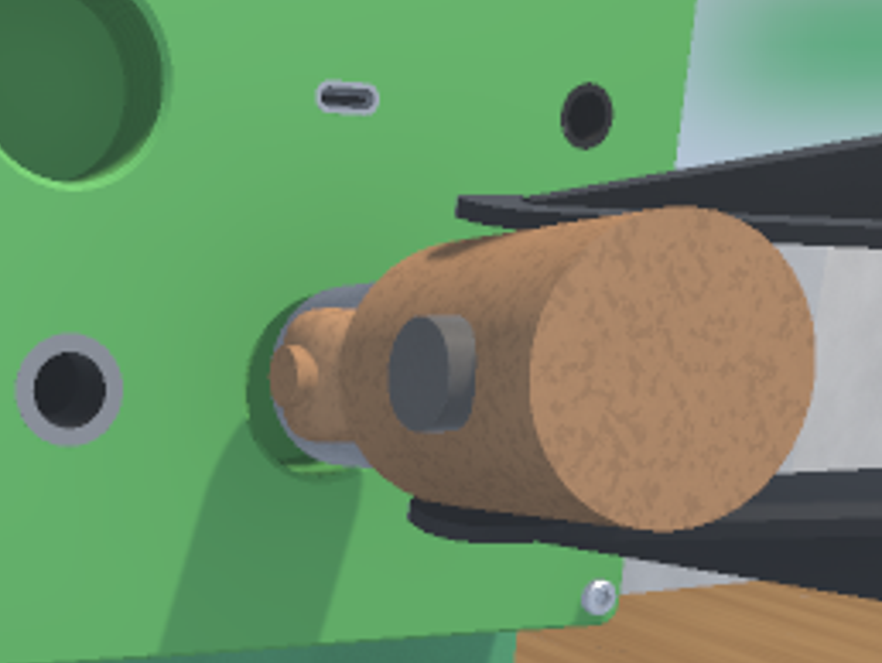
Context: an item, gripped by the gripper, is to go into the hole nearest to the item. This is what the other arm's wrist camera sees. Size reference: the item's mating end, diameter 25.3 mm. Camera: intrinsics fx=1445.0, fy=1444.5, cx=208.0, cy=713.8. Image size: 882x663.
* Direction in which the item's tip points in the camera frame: [-0.42, -0.20, 0.88]
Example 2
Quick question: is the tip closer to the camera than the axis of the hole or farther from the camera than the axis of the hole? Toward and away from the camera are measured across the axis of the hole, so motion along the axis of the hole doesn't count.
Closer
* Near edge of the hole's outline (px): (251, 371)
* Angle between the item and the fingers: 87 degrees
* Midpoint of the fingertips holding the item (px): (440, 371)
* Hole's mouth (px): (329, 389)
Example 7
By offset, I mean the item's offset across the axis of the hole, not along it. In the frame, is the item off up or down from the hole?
up
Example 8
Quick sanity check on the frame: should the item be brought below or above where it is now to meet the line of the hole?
Below
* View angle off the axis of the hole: 27 degrees
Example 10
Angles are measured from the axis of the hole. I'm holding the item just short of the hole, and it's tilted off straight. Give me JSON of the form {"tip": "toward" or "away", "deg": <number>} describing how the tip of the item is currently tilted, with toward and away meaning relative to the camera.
{"tip": "toward", "deg": 2}
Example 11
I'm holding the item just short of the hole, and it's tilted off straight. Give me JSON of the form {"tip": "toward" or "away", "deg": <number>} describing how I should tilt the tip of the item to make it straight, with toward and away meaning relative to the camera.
{"tip": "away", "deg": 2}
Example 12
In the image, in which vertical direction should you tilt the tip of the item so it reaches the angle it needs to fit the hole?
Up
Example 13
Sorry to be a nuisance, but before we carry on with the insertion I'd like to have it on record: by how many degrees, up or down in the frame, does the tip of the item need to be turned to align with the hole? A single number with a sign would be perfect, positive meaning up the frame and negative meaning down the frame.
+7°
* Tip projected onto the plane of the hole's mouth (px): (323, 372)
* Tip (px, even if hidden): (343, 377)
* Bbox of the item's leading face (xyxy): [270, 291, 413, 460]
